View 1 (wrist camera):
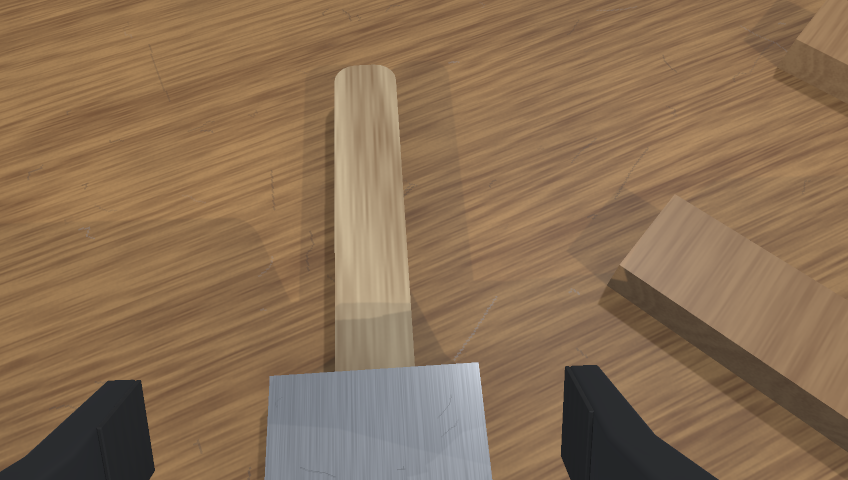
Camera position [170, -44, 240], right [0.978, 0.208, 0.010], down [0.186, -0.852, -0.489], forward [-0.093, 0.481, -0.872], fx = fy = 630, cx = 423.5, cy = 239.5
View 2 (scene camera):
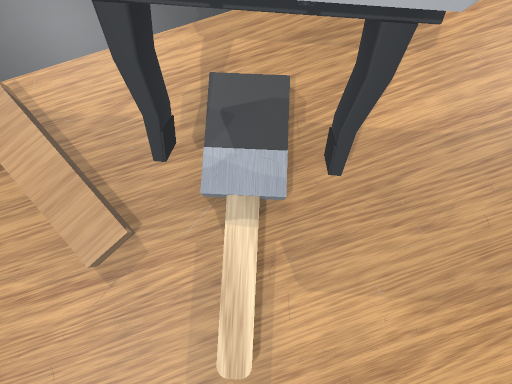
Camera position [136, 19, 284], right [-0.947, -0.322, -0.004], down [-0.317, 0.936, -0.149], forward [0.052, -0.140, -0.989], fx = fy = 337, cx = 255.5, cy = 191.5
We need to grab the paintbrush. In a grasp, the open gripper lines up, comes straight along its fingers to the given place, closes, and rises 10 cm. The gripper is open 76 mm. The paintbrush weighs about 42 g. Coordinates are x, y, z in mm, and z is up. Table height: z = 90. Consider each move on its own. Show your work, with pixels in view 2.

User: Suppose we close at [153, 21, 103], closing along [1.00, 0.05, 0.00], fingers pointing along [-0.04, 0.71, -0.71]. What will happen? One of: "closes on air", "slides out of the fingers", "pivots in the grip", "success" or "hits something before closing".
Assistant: Open fingertips: [157, 217] and [294, 256]
Their height above the table: 13 mm
Way in: clear.
The fingers overlap it by 8 mm from their tips.
Width at the pads: 19 mm
Once gripped, the pads press on it about 10° from head-on.
Weight: about 42 g
Center of mass: [244, 189]
The pads can hold that.
Answer: success

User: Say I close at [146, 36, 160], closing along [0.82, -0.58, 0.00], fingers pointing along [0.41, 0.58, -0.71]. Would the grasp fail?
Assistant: Open fingertips: [156, 195] and [278, 372]
Their height above the table: 70 mm
Way in: clear.
Between the pads: nothing. They close 71 mm to the side of it.
Answer: Yes

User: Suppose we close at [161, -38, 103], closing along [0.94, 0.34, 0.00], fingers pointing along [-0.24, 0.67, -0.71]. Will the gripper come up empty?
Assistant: Open fingertips: [178, 132] and [315, 130]
Their height above the table: 13 mm
Way in: clear.
The fingers overlap it by 7 mm from their tips.
Width at the pads: 46 mm
Once gripped, the pads press on it about 5° from head-on.
Weight: about 42 g
Center of mass: [244, 189]
The pads can hold that.
Answer: No

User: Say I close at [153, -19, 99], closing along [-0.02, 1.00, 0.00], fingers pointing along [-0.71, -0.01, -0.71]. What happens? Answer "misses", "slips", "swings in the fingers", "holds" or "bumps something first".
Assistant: Open fingertips: [227, 234] and [269, 107]
Their height above the table: 9 mm
Way in: a finger hits the paintbrush at [245, 95].
Answer: bumps something first

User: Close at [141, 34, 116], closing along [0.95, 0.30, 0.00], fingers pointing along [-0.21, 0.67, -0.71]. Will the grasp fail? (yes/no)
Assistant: Open fingertips: [160, 267] and [316, 271]
Their height above the table: 26 mm
Way in: clear.
Between the pads: nothing. They close 11 mm to the side of it.
Answer: yes
